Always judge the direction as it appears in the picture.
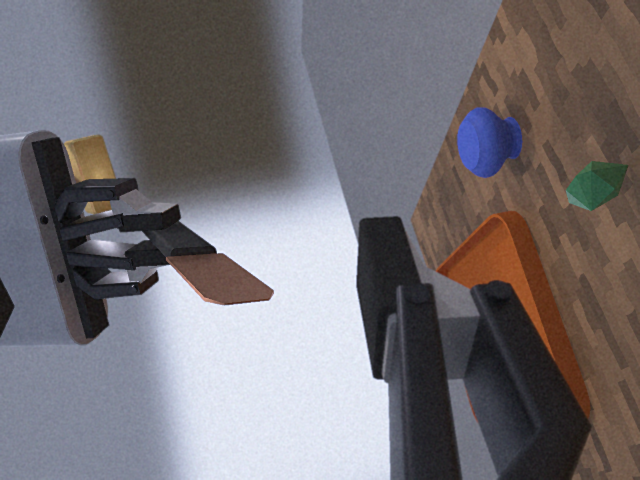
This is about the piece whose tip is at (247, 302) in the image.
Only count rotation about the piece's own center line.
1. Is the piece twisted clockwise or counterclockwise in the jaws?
Clockwise
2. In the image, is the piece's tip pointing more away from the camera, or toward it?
Toward
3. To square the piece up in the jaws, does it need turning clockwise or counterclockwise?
Counterclockwise
